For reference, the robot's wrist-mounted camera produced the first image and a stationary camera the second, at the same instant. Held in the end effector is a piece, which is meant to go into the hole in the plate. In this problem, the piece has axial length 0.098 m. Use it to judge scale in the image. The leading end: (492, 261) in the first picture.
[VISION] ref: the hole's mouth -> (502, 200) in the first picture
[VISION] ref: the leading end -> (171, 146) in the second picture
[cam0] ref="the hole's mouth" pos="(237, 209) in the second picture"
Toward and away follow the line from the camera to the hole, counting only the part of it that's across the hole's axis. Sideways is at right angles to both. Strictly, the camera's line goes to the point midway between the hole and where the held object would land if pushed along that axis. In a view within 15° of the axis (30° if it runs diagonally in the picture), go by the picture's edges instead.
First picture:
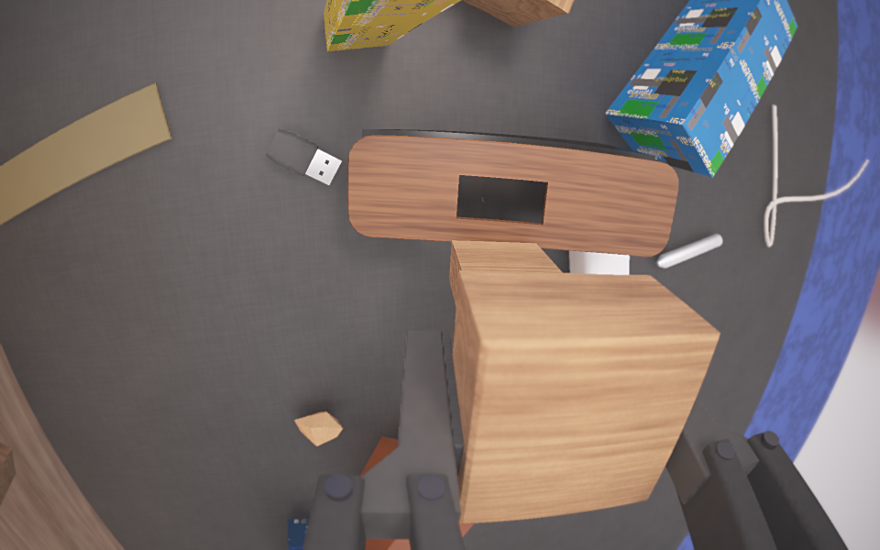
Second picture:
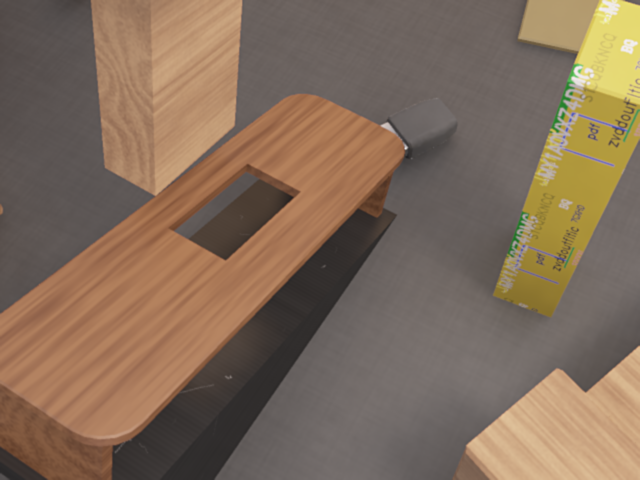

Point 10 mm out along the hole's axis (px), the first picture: (505, 205)
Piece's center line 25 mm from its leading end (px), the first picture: (507, 287)
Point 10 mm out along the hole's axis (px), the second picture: (242, 178)
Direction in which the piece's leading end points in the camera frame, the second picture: [-0.12, 0.66, 0.74]
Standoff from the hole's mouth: 7 mm
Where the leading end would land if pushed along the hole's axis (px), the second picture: (170, 166)
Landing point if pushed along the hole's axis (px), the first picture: (491, 255)
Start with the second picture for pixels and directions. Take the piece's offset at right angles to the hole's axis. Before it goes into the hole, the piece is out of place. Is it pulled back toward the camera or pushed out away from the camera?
Pushed out
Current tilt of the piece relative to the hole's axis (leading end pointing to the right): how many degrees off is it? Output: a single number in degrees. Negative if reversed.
3.4
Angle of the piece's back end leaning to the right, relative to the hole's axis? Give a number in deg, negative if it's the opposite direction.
-3.4
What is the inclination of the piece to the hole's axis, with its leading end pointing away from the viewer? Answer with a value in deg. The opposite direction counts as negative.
5.5
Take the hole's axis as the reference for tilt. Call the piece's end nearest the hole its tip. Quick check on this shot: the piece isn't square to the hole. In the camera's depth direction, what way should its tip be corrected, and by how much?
Toward the camera, 5.5°
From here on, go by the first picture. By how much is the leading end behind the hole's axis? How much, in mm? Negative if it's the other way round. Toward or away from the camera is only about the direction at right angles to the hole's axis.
20
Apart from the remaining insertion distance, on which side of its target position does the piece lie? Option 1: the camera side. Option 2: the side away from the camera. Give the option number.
2
